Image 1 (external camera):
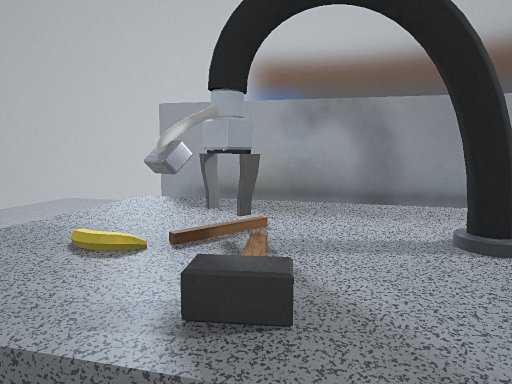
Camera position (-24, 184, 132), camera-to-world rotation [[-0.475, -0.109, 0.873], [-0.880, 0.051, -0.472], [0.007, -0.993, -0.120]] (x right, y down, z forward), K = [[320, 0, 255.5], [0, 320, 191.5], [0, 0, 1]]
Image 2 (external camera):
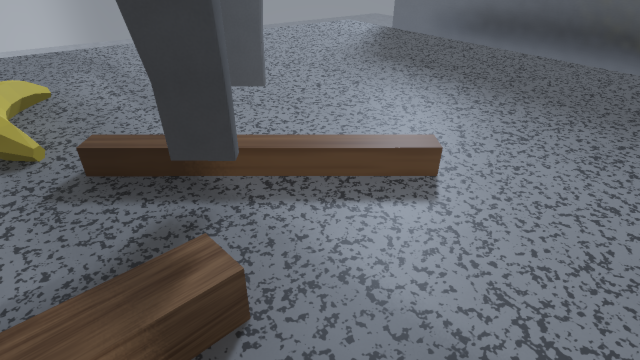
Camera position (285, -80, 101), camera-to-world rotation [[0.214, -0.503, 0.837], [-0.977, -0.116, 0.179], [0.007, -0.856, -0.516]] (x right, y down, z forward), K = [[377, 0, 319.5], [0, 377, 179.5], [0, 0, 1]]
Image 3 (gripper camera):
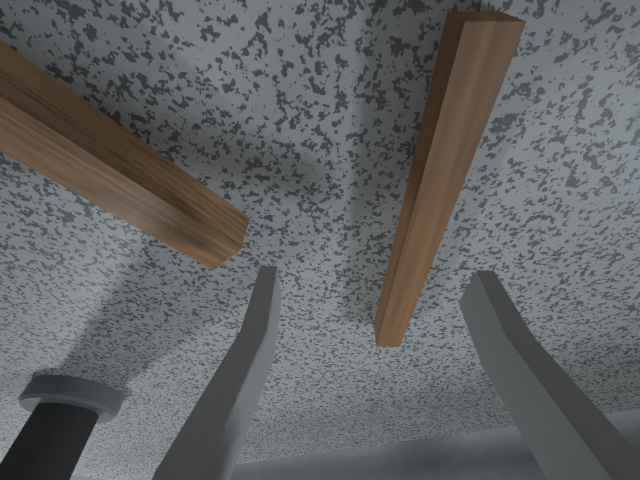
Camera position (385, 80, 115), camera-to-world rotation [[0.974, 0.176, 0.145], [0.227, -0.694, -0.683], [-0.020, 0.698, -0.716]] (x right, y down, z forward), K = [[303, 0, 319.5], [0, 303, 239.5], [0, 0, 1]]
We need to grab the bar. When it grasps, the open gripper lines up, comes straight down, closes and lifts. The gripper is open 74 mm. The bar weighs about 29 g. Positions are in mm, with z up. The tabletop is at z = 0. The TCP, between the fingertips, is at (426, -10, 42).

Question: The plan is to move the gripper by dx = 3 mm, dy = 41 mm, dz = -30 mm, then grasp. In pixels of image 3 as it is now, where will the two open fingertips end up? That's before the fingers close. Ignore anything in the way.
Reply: (312, 157) and (510, 160)

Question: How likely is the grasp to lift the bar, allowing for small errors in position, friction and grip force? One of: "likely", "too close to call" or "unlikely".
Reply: likely
